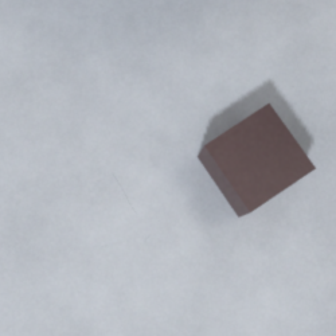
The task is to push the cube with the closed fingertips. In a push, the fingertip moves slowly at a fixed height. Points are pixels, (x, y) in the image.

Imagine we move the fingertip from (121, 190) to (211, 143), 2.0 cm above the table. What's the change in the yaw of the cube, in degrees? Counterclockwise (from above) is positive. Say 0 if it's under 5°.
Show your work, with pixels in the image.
In the image, it goes mostly right.
The center of mass is at (253, 162).
The push's line passes above the center of mass.
Pushing right, above the center of mass, turns it clockwise.
Answer: -18
